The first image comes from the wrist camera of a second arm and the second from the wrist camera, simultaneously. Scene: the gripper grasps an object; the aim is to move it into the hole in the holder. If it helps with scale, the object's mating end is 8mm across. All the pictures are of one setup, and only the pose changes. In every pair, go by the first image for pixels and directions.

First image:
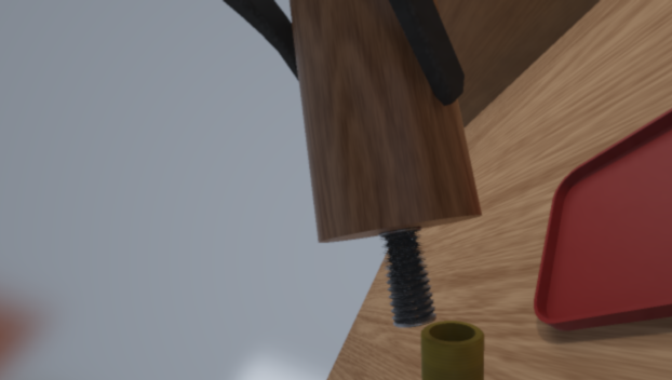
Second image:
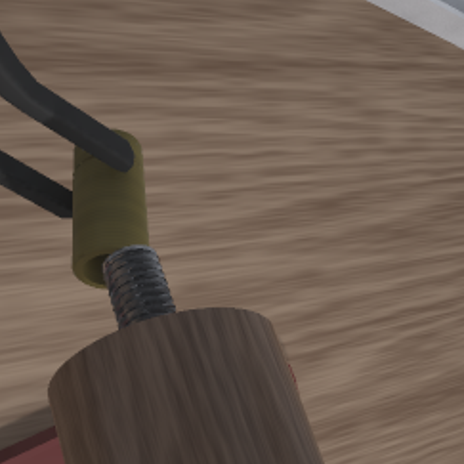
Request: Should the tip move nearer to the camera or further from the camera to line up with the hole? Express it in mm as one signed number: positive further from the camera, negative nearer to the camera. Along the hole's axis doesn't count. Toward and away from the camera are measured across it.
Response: +3.0

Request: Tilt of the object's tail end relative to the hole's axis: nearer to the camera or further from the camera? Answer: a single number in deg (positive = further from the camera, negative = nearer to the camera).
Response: +9

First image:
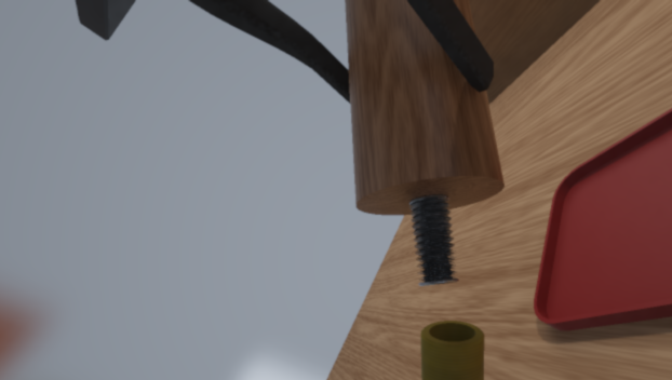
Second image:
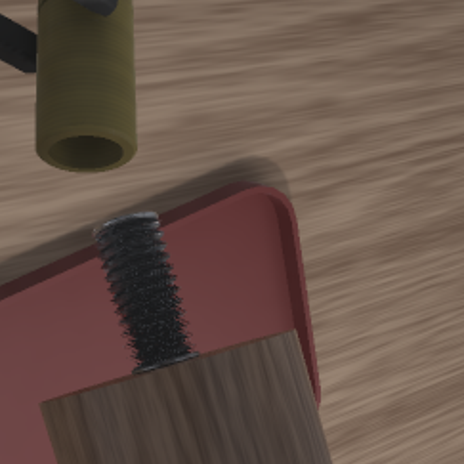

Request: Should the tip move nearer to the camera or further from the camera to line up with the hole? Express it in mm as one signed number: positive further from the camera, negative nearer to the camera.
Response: -3.5

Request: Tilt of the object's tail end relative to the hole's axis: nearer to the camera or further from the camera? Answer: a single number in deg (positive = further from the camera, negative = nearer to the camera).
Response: +15

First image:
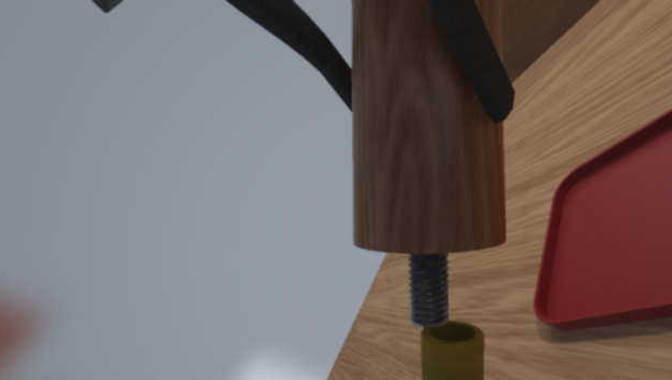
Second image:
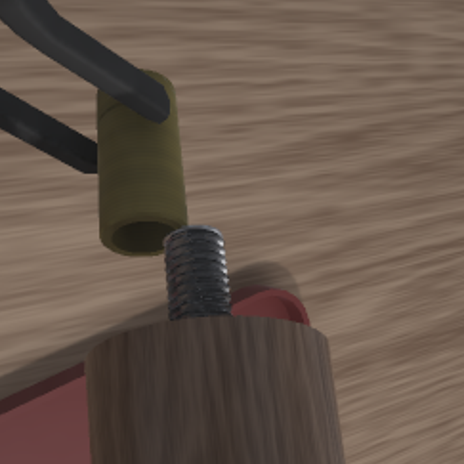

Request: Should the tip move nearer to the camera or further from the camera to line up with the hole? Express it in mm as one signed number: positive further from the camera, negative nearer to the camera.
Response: -4.6

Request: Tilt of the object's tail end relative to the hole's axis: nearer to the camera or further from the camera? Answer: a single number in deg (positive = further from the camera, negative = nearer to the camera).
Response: 0

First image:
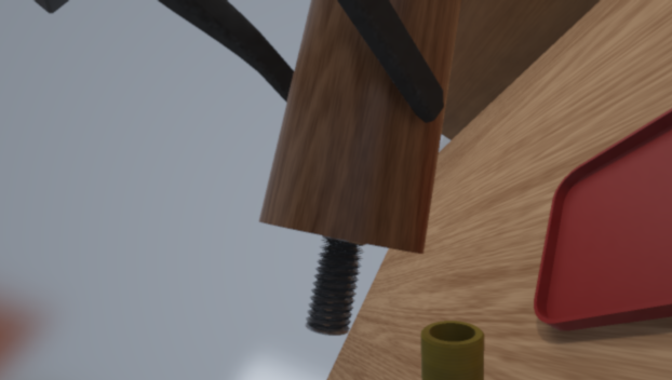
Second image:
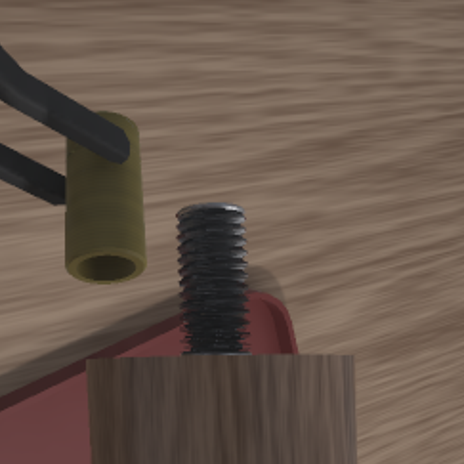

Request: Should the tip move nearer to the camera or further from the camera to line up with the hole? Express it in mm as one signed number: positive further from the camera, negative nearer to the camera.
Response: +1.7

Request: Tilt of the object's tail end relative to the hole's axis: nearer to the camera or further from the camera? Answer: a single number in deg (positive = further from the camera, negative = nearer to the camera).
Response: +9
